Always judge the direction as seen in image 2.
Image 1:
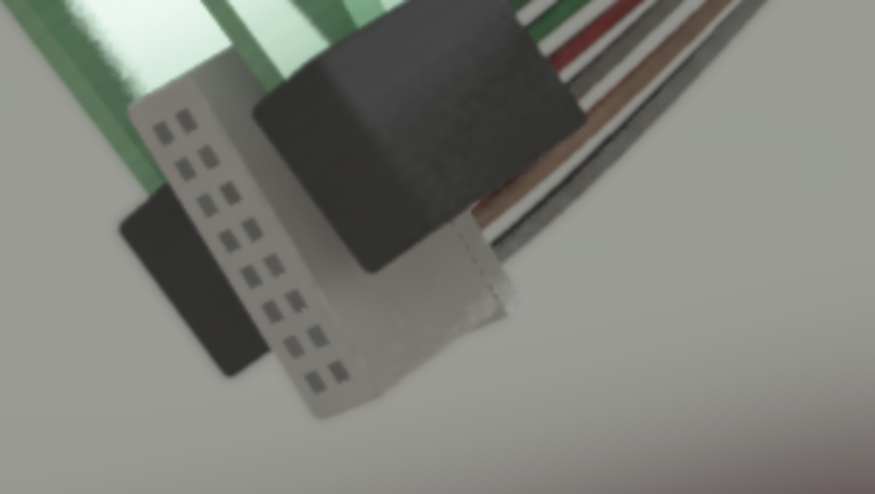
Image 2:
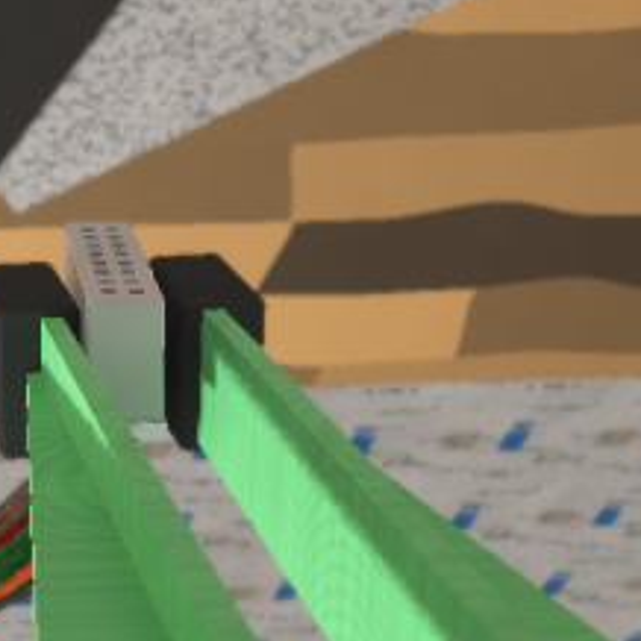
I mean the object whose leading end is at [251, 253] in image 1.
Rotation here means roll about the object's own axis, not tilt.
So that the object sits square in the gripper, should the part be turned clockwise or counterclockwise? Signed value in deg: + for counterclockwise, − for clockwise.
8

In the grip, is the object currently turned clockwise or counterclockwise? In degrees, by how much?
8° clockwise

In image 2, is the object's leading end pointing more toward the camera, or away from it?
toward
